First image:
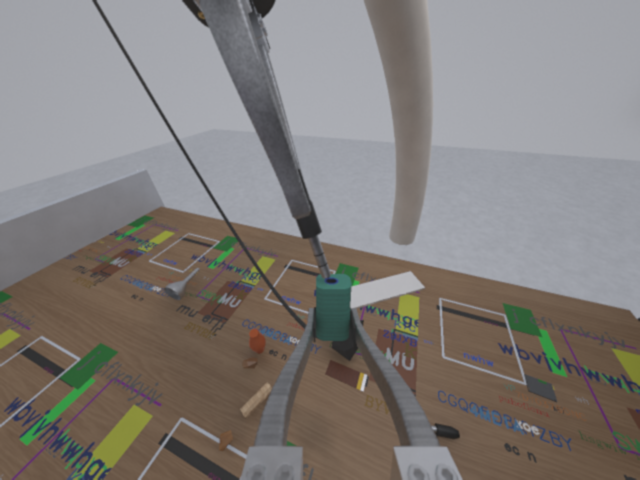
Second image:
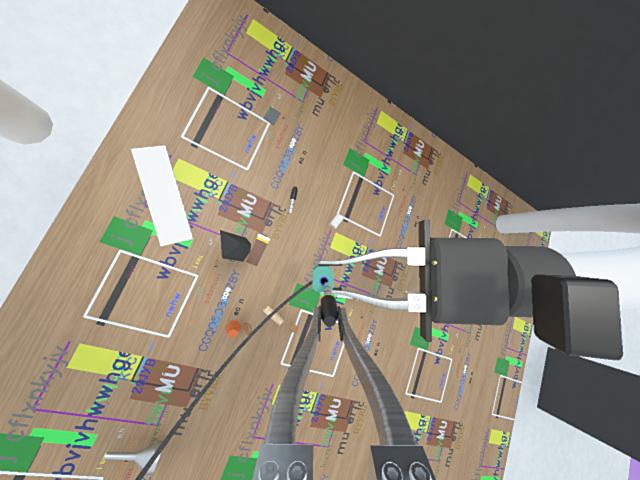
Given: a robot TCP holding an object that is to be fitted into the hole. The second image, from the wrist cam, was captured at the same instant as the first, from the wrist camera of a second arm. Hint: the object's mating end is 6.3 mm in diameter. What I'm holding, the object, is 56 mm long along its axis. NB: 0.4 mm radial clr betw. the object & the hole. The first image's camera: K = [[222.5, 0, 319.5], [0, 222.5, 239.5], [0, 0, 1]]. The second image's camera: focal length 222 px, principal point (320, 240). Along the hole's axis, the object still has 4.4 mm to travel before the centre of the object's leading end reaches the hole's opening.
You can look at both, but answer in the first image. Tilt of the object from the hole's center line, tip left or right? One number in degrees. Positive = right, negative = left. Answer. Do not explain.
18
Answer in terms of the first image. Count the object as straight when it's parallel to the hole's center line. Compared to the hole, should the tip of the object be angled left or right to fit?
Left.
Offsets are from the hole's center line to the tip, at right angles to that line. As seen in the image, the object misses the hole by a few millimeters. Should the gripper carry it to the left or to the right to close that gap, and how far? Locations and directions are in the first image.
To the right, 3.0 mm
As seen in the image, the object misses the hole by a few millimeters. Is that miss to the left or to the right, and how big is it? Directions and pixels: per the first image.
To the left, 3.0 mm
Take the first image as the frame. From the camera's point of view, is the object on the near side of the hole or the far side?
The near side.
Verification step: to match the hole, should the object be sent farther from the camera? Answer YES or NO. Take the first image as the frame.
YES
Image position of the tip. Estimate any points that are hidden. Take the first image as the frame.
(326, 276)
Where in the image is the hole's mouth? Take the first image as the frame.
(331, 280)
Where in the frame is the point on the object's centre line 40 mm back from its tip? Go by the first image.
(306, 219)
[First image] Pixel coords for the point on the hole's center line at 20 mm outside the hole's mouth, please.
(332, 253)
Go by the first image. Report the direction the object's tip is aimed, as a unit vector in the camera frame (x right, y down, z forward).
[0.31, 0.90, 0.30]
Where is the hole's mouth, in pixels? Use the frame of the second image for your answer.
(324, 281)
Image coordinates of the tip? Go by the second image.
(327, 285)
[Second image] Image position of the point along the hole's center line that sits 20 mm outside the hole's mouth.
(325, 283)
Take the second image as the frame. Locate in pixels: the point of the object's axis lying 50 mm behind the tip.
(329, 316)
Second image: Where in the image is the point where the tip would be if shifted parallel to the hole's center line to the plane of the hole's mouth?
(326, 284)
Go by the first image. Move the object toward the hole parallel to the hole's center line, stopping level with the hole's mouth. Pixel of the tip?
(326, 282)
